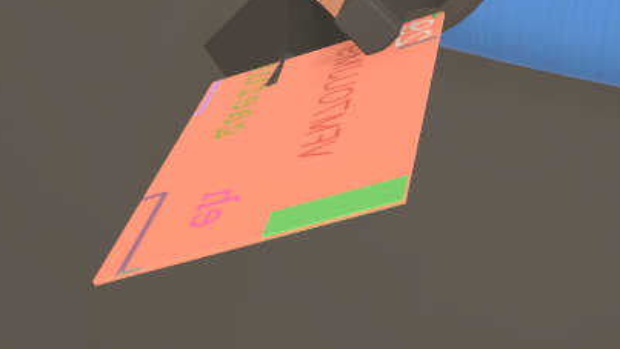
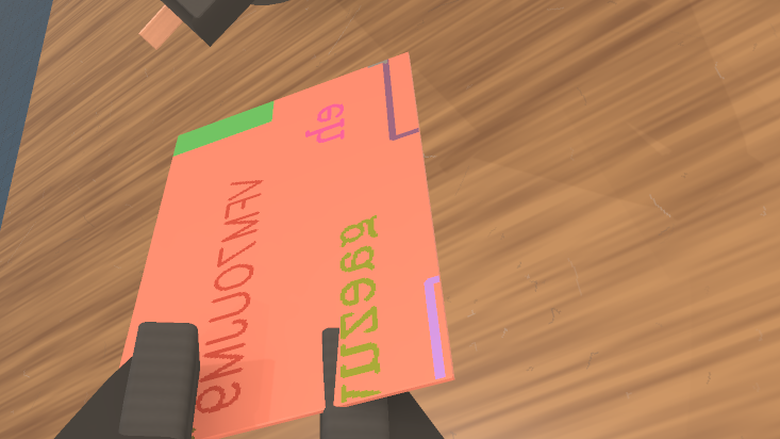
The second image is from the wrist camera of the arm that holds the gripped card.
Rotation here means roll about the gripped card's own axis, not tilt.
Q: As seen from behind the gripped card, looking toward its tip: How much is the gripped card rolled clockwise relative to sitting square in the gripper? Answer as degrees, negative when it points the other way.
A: -26
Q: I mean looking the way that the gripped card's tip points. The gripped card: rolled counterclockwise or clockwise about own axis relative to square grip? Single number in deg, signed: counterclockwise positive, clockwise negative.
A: 26
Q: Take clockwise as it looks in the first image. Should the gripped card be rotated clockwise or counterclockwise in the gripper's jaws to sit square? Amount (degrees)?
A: counterclockwise, 26°
